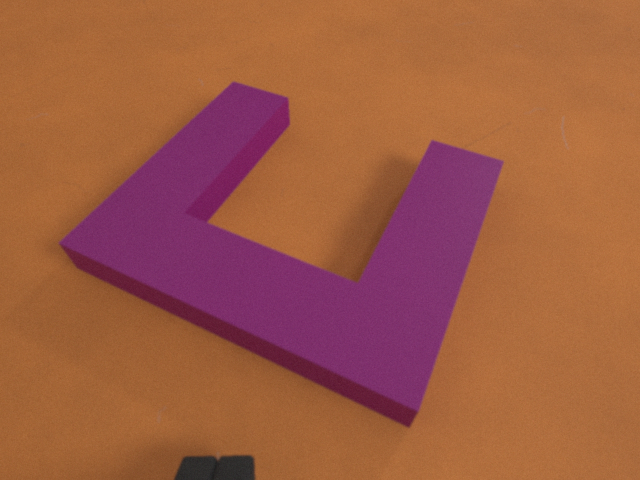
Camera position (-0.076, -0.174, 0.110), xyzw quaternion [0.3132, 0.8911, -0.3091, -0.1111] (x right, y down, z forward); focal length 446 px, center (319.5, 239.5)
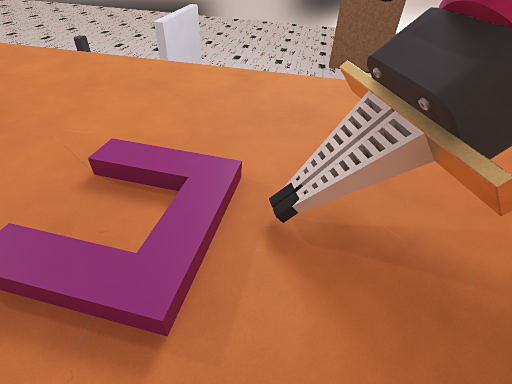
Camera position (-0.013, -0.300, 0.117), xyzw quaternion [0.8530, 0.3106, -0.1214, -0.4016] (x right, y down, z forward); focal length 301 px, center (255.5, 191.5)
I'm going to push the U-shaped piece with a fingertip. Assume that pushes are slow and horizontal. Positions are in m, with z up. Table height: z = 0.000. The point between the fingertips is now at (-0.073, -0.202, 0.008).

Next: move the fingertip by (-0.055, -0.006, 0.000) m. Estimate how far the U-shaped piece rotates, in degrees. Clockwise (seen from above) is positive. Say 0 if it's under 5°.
-21

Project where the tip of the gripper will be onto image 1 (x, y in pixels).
(391, 305)
